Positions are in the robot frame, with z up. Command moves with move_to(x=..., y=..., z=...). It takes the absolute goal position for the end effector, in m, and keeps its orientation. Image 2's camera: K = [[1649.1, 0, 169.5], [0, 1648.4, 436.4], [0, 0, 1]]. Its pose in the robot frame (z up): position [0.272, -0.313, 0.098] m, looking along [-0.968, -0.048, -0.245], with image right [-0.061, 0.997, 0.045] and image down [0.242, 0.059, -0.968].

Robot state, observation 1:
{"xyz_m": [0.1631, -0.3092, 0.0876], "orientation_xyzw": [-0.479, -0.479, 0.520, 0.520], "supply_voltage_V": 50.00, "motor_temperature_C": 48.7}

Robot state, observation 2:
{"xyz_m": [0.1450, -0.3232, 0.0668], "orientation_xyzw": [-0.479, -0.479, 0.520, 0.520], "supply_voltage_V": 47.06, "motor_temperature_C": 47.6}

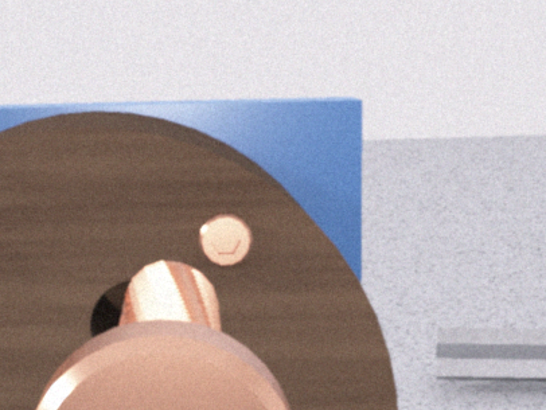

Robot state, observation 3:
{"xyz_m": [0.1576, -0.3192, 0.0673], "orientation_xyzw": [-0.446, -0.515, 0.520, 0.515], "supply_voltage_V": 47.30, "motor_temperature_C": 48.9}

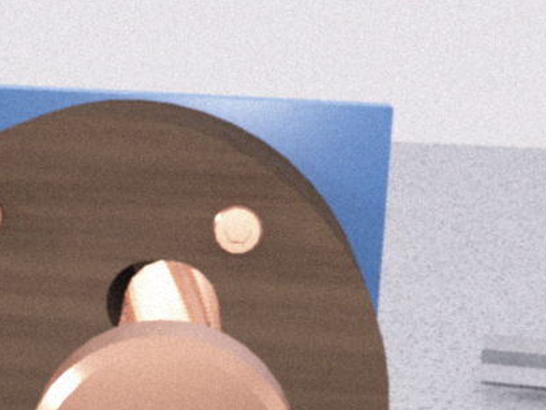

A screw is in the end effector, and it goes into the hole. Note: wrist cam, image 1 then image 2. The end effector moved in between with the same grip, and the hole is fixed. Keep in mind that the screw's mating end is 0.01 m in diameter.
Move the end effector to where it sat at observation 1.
move_to(x=0.1631, y=-0.3092, z=0.0876)
